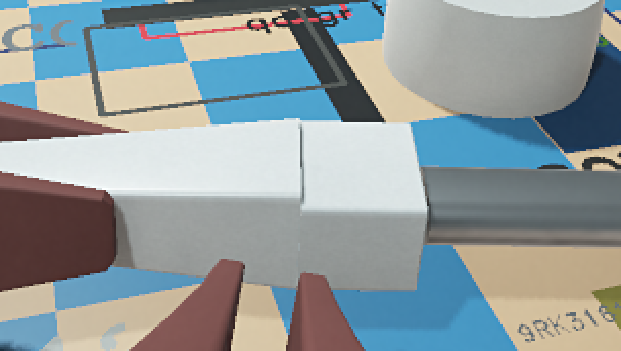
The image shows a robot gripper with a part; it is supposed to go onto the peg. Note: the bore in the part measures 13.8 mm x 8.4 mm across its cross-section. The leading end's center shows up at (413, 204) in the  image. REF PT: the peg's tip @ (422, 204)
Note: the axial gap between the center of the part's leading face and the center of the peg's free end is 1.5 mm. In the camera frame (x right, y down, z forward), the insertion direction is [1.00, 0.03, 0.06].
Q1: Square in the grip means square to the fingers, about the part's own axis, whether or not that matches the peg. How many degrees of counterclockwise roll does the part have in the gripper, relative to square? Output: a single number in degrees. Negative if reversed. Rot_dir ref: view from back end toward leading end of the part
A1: -11.2

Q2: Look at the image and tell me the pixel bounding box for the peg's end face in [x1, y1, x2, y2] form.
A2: [415, 166, 430, 244]

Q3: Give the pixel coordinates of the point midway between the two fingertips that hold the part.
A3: (125, 197)

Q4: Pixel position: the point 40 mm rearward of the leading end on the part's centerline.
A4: (149, 199)

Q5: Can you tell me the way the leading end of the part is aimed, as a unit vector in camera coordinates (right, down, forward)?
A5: [1.00, 0.03, 0.06]

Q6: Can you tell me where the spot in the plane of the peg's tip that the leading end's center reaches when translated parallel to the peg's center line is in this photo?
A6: (422, 204)

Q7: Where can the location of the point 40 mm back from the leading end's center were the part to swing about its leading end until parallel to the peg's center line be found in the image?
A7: (149, 199)
